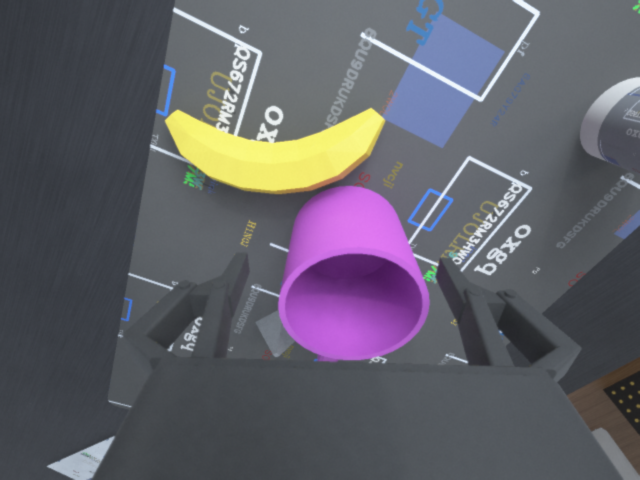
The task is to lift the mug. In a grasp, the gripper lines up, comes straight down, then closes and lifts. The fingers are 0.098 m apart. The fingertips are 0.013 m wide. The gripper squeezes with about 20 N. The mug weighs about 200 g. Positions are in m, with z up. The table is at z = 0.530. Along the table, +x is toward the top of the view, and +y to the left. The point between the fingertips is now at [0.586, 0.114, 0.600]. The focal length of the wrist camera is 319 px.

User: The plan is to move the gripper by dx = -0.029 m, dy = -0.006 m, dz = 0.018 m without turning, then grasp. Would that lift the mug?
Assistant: No

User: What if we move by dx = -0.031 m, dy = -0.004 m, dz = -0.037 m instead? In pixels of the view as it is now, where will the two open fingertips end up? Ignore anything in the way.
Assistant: [272, 269] and [418, 273]

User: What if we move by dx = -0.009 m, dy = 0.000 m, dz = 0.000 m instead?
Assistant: [250, 275] and [434, 280]

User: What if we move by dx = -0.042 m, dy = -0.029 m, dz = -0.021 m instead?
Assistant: [307, 298] and [460, 303]

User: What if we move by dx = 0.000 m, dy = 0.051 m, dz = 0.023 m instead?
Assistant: [127, 289] and [339, 294]
